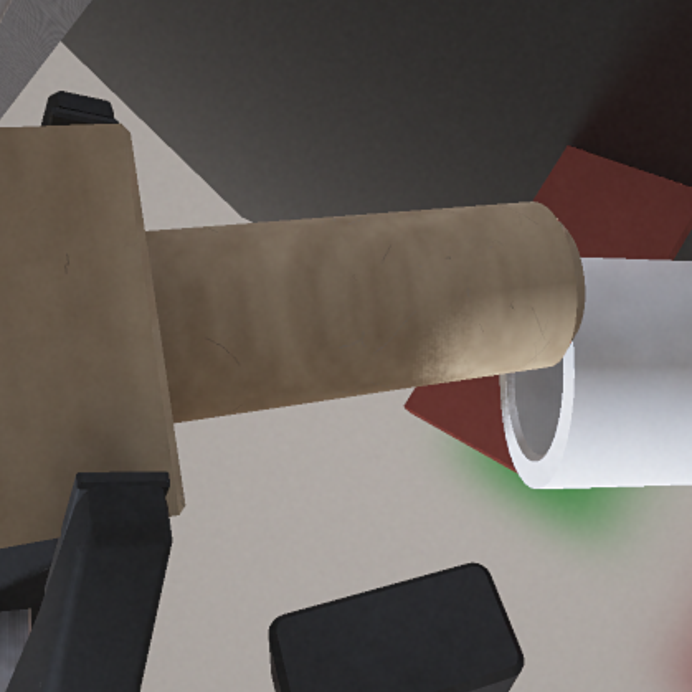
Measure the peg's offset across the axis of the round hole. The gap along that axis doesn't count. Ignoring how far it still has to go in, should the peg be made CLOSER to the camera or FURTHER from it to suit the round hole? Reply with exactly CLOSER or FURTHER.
FURTHER
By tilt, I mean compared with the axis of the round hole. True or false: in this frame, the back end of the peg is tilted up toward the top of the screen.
False
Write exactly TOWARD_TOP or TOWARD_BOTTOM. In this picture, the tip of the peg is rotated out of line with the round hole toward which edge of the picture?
TOWARD_TOP
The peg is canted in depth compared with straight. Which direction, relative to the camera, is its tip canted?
Away from the camera
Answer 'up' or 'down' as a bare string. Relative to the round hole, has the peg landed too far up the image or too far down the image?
up
